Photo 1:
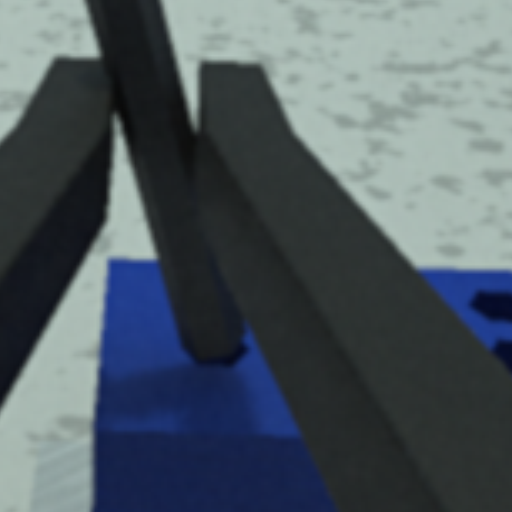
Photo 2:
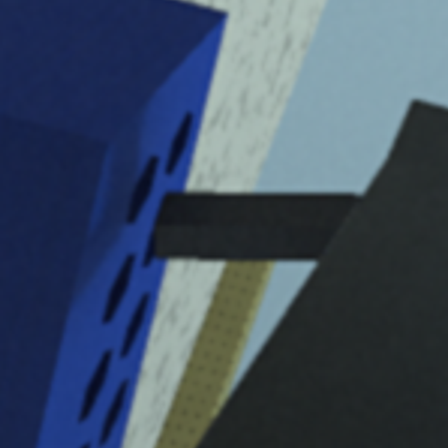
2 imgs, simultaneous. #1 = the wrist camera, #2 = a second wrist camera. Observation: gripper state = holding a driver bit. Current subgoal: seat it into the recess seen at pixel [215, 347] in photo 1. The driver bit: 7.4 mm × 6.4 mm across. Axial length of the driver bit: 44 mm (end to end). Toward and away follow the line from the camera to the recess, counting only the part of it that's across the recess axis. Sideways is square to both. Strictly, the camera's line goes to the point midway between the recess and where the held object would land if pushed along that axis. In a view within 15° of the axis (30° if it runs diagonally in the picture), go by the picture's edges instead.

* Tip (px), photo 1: (215, 343)
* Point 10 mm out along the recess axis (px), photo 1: (219, 270)
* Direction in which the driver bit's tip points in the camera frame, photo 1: [0.24, 0.91, 0.34]
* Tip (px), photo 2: (163, 225)
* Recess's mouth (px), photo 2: (143, 189)
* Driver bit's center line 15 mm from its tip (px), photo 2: (310, 227)
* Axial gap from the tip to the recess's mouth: 4.4 mm
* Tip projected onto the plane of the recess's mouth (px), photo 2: (121, 214)
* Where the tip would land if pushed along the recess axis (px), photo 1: (213, 377)
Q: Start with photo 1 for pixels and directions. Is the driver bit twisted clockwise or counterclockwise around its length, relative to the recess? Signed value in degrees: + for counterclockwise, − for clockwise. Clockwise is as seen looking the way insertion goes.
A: 0
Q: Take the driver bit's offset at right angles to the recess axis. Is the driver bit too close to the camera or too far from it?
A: Too close
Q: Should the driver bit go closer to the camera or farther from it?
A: Farther
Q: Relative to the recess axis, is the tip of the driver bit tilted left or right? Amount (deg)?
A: Right, 15°
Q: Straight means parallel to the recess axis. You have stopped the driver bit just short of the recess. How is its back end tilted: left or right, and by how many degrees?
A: Left, 15°
